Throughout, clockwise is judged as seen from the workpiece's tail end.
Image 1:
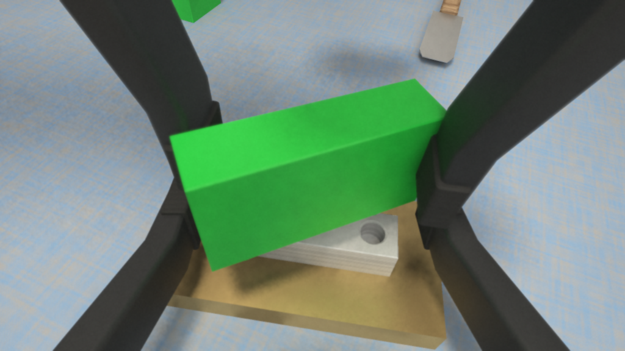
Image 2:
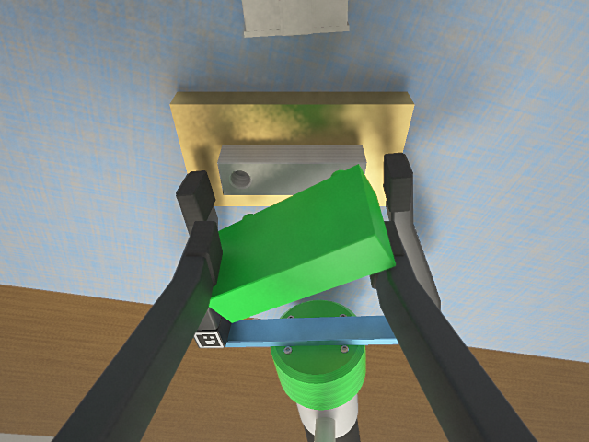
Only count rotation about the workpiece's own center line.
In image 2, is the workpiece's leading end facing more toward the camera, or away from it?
Away

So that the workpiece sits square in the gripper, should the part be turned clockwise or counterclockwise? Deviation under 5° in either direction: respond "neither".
Clockwise

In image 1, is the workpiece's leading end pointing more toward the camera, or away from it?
Away

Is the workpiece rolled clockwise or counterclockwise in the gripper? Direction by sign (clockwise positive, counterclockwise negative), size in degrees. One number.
-32
